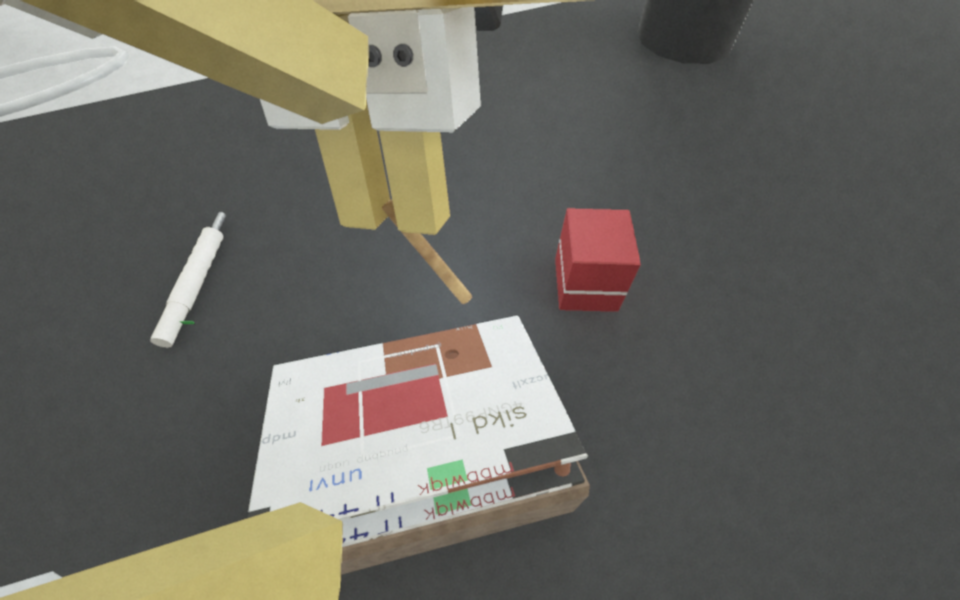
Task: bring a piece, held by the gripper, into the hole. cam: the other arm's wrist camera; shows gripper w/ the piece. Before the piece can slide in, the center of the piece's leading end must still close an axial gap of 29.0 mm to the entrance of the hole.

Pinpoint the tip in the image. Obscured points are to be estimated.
(467, 300)
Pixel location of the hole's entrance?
(451, 354)
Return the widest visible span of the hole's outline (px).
14
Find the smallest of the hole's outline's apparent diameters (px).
10
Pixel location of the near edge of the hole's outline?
(452, 359)
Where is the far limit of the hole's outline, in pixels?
(451, 349)
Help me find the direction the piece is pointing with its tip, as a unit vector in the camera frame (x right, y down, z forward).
[0.60, 0.73, 0.32]
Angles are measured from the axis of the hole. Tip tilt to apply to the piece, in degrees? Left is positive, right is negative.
+31°
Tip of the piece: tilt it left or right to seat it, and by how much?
Left by 31°
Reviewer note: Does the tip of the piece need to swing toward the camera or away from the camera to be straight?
The tip needs to swing 16° away from the camera.
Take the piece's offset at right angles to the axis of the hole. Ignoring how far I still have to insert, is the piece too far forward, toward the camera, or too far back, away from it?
It's too far forward.
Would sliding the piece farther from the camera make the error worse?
No
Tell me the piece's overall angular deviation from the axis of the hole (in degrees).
35
